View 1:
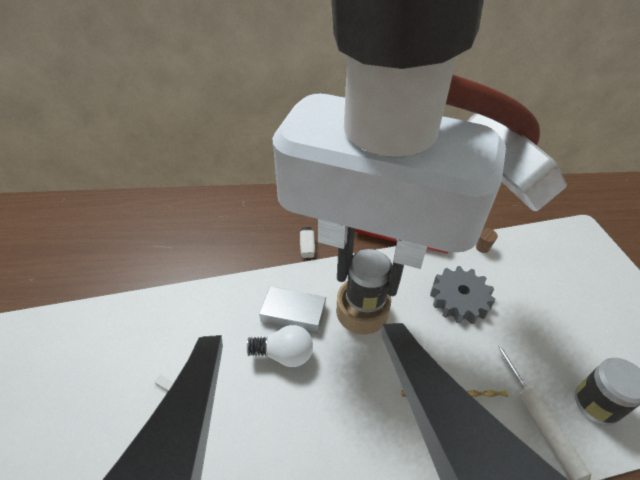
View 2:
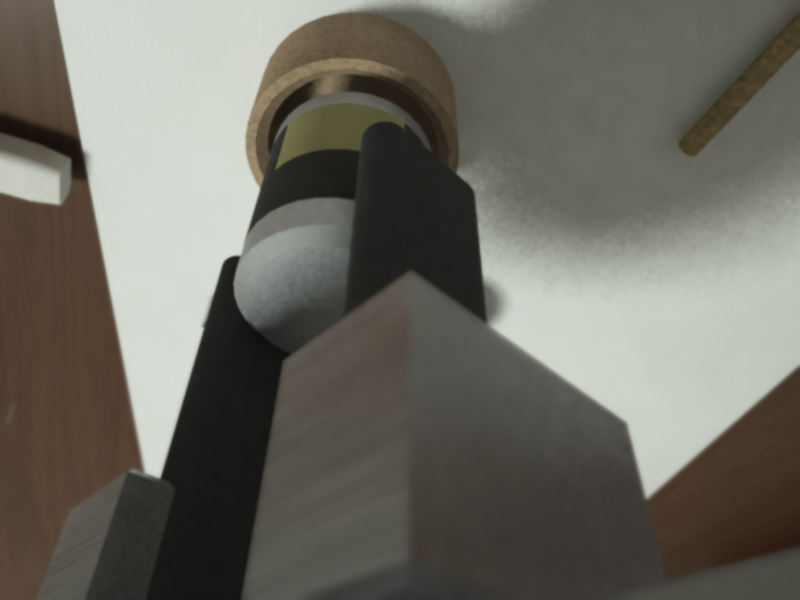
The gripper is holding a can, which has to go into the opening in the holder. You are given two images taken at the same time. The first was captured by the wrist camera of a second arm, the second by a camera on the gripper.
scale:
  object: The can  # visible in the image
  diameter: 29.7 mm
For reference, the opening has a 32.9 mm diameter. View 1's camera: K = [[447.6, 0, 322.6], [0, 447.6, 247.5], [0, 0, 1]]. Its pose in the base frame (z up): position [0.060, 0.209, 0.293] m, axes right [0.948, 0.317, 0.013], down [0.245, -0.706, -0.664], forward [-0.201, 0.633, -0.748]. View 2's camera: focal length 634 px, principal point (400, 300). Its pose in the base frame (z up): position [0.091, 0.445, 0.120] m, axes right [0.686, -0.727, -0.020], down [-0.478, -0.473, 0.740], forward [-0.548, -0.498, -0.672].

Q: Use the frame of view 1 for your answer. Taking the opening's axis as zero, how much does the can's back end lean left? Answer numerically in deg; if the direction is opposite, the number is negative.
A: -0.3

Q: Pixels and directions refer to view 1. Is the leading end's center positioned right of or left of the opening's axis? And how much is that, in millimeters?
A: right, 1 mm

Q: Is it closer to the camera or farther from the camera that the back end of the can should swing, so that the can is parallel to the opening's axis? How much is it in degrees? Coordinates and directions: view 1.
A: closer, 1.0°
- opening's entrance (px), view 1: (364, 298)
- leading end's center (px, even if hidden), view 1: (365, 297)
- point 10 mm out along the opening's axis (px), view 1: (365, 290)
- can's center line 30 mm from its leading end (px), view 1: (369, 271)
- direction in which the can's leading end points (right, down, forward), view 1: [-0.02, 0.68, 0.74]
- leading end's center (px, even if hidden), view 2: (354, 158)
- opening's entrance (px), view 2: (352, 159)
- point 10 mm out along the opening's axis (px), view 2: (348, 192)
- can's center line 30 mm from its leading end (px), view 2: (338, 269)
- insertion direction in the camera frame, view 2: [0.02, -0.74, 0.67]
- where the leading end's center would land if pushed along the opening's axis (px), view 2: (354, 154)
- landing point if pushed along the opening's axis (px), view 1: (365, 298)
